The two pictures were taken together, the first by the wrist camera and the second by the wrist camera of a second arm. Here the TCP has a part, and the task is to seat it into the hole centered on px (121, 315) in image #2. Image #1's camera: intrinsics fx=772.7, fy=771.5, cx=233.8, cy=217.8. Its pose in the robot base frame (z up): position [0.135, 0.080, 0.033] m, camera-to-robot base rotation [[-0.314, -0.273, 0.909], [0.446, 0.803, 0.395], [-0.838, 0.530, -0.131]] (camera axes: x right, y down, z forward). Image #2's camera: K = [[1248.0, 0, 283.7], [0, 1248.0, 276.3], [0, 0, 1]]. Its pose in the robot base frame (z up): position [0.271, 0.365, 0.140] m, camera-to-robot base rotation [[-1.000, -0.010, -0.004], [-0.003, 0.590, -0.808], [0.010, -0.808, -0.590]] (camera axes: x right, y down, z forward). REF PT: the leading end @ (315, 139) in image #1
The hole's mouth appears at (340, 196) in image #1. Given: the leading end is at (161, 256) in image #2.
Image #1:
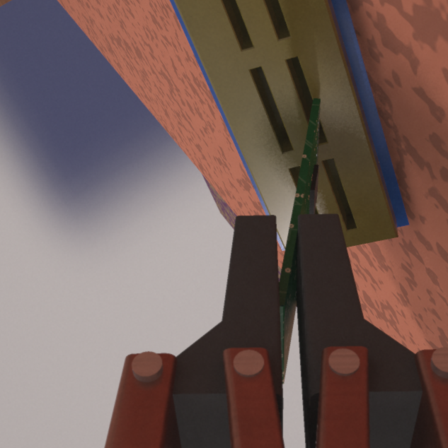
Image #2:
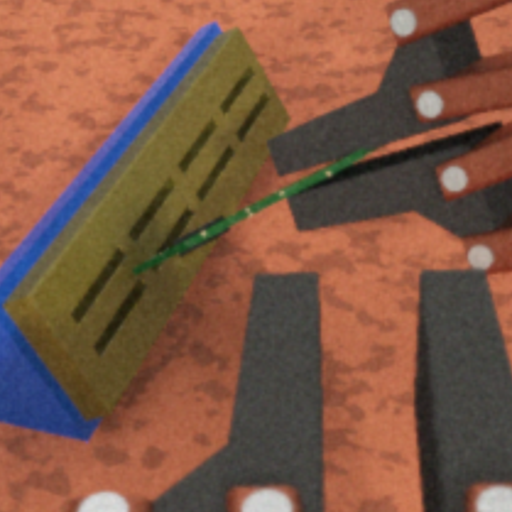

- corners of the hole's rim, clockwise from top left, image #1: (322, 161), (332, 158), (357, 228), (347, 230)
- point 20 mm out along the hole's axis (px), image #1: (344, 254)
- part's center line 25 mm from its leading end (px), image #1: (302, 213)
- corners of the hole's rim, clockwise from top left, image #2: (140, 277), (147, 287), (101, 357), (94, 346)
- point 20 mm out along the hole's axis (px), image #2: (199, 291)
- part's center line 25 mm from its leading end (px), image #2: (248, 211)
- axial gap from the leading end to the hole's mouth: 1.5 mm
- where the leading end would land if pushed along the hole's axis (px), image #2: (155, 258)
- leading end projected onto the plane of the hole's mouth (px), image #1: (315, 135)
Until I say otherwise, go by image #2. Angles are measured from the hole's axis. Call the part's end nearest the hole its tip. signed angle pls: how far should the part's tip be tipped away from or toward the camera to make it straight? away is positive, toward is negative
-2°
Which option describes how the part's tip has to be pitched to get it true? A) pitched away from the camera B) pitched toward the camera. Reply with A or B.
B
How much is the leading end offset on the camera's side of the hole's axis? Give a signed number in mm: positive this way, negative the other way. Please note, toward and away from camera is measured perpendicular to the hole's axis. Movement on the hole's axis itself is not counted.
-18.0
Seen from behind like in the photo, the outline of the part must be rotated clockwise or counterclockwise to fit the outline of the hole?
counterclockwise
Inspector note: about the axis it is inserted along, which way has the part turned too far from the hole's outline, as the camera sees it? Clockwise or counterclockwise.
clockwise
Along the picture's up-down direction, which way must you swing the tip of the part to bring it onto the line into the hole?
Upward
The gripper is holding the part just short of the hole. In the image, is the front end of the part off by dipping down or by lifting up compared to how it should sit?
down
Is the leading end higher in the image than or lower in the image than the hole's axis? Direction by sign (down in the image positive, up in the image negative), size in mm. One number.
-9.2
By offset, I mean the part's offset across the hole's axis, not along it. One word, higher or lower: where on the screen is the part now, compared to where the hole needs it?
higher
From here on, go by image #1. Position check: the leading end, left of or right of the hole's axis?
left
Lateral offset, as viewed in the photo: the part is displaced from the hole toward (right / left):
Left
